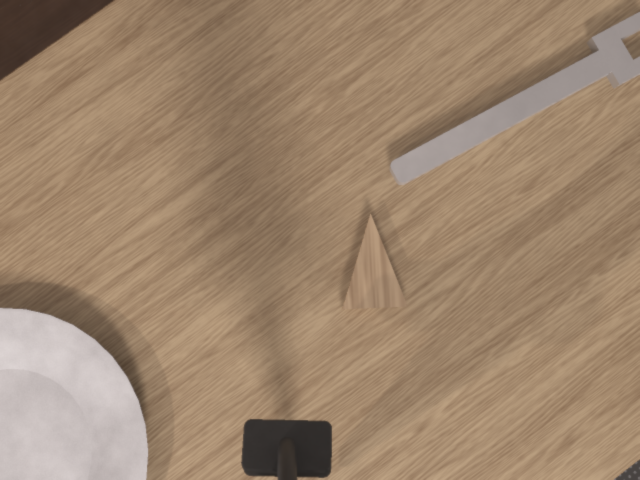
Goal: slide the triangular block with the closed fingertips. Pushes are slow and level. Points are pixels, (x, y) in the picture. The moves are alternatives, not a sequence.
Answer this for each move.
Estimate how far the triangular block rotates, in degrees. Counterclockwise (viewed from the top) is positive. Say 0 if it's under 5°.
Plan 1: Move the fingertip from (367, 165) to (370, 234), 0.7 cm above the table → 0
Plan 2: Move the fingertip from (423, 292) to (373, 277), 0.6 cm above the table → -23
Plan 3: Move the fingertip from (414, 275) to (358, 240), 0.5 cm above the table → 27
